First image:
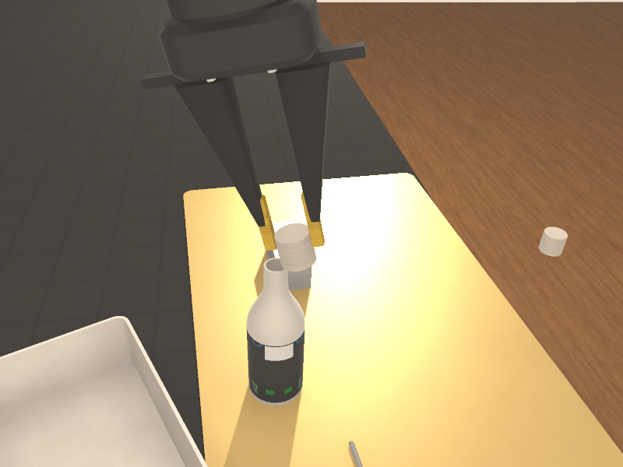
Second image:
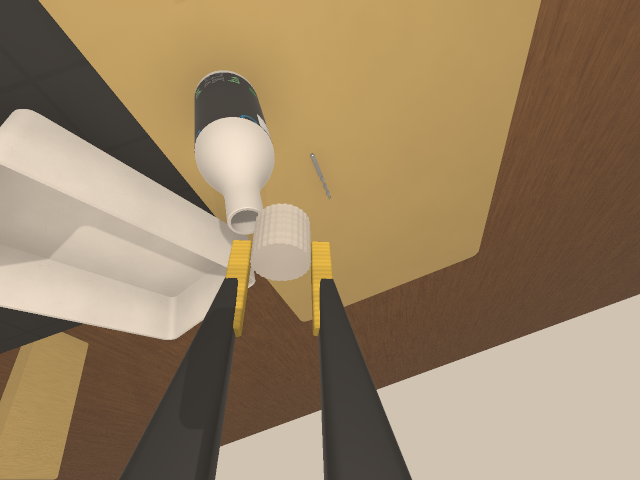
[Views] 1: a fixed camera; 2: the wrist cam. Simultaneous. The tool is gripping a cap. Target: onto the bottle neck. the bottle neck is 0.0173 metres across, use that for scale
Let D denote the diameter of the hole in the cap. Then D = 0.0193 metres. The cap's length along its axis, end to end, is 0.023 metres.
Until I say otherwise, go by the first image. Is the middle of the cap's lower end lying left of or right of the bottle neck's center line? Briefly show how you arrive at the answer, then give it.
Leading end at [298, 260], bottle neck at [275, 265]
Gap along the axis ≈ 5.4 mm
Pushed straight on, it lands at [298, 266]
Its miss has a component of 22.7 px right
Scale that way ≈ 1.44 px/mm
Offset = 22.7 / 1.44 = 15.8 mm
Answer: right
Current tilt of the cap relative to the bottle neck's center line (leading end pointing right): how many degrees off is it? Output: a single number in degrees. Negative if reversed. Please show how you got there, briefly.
Leading end at [298, 260]
20 mm back along its center line: [293, 236]
If it were straight, that would be at [299, 237]
The difference has a component of 6.5 px left
At about 1.49 px/mm, that's 6.5 / 1.49 = 4.4 mm
Its back end leans asin(4.4 / 20) = 13° that way, so its leading end points right
Answer: 13
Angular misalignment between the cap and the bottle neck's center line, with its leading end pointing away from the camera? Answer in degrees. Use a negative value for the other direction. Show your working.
Leading end at [298, 260]
20 mm back along its center line: [293, 236]
If it were straight, that would be at [299, 237]
The difference has a component of 0.7 px farther from the camera
At about 0.87 px/mm, that's 0.7 / 0.87 = 0.8 mm
Its back end leans asin(0.8 / 20) = 2° that way, so its leading end points closer to the camera
Answer: -2
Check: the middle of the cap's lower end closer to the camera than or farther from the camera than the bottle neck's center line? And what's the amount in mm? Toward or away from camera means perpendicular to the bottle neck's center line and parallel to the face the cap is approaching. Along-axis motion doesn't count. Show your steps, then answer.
The first image: leading end at [298, 260], bottle neck at [275, 265]
The second image: leading end at [283, 224], bottle neck at [246, 221]
Let g be the gap along the axis, d the offset away from the first image's camera, and s the offset to the right in the first image
s ≈ 15.8 mm
In the first image it looks 2.9 mm out along the axis: 0.78 g + 0.62 d - 0.02 s = 2.9
In the second image it looks 3.3 mm out along the axis: 0.69 g - 0.72 d - 0.1 s = 3.3
Solving: g = 5.4 mm, d = -1.6 mm
Answer: closer, 1.6 mm
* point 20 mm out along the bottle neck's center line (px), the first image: [276, 241]
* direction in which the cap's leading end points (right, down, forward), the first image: [0.18, 0.82, 0.54]
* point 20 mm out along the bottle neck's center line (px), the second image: [252, 254]
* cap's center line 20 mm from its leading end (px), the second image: [281, 257]
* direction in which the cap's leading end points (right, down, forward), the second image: [-0.04, -0.73, 0.68]
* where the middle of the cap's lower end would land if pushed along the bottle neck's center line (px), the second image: [280, 216]
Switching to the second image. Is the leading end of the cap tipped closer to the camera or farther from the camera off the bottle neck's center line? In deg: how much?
farther, 2 degrees
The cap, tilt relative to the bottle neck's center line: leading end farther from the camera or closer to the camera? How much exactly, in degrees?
farther, 2 degrees
